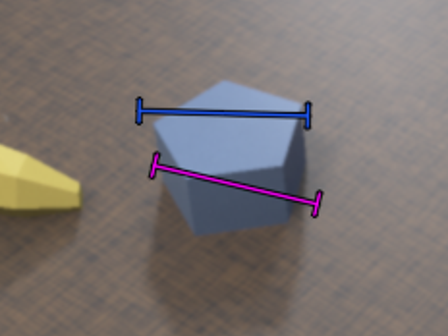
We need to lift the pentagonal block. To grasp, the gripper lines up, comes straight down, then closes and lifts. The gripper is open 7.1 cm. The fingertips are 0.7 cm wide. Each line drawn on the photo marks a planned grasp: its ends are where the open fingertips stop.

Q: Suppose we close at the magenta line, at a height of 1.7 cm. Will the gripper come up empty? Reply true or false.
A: true
